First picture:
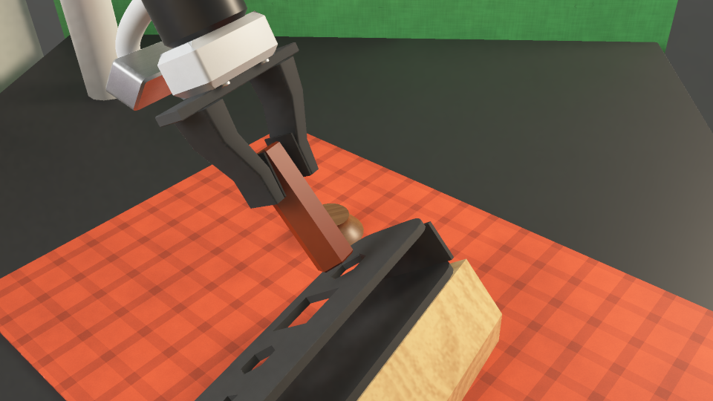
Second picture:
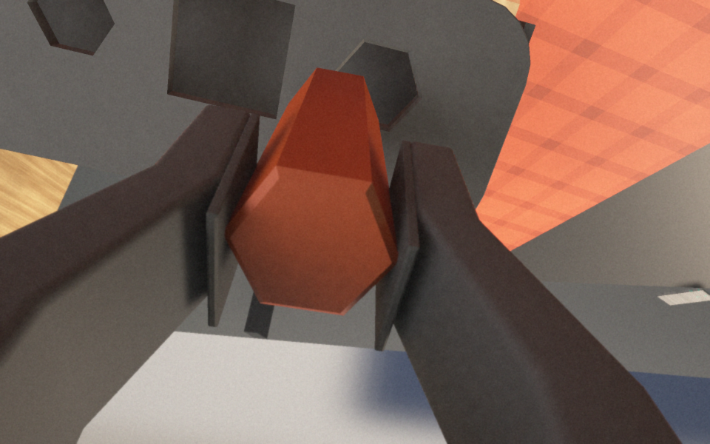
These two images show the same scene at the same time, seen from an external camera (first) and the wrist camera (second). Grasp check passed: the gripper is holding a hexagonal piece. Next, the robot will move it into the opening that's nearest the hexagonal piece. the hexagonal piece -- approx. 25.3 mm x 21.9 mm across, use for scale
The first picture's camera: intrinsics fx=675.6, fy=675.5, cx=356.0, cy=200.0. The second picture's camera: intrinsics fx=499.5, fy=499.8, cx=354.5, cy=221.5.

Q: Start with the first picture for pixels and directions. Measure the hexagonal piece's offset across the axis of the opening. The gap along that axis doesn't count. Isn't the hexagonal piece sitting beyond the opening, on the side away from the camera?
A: No
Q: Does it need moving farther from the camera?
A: Yes.
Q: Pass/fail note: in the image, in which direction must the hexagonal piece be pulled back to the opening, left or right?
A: Right
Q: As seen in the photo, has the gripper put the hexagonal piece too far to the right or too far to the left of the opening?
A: It has put it too far to the left.
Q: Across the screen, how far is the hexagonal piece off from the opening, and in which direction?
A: 3.8 mm to the left
